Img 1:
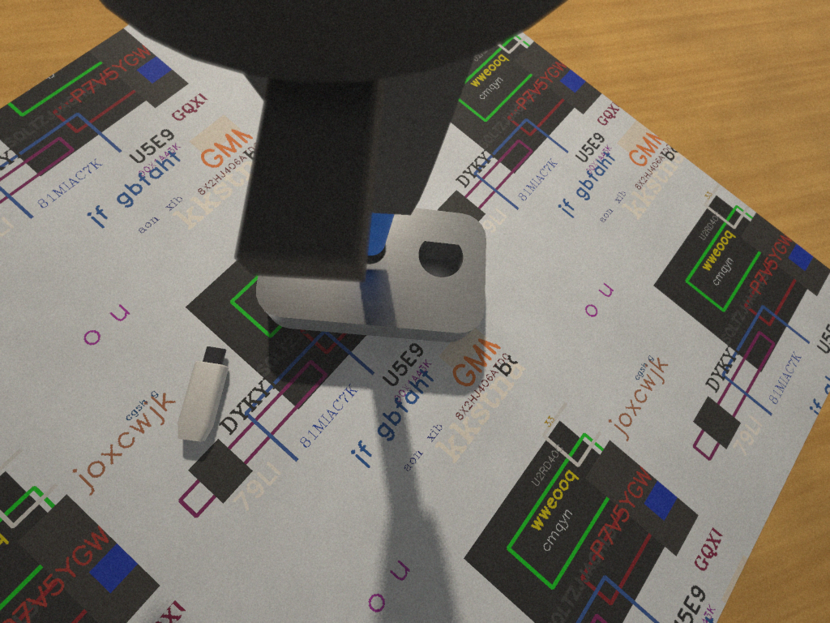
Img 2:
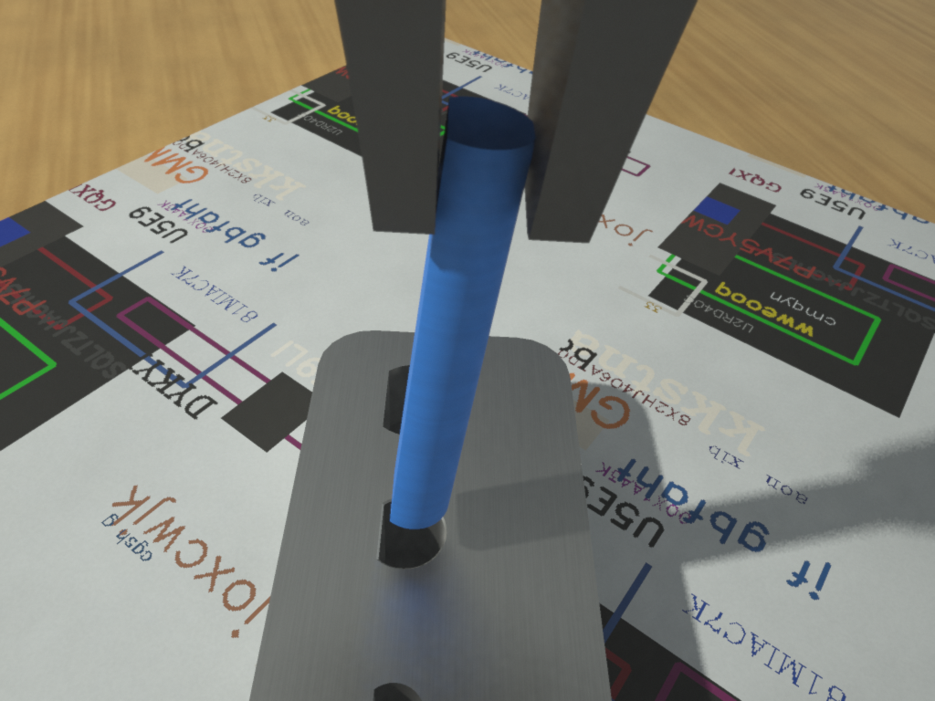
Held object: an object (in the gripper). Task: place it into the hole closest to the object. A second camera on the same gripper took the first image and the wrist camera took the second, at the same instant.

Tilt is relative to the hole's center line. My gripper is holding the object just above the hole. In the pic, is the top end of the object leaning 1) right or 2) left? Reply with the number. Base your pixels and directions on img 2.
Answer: 1

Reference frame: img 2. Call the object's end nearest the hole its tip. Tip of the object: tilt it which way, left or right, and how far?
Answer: 5.5° to the right

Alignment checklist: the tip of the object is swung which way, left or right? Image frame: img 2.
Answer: left

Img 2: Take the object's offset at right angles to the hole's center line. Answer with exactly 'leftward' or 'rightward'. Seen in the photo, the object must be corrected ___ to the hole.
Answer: leftward

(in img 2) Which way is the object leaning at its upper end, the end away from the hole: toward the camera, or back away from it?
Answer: Back away from it
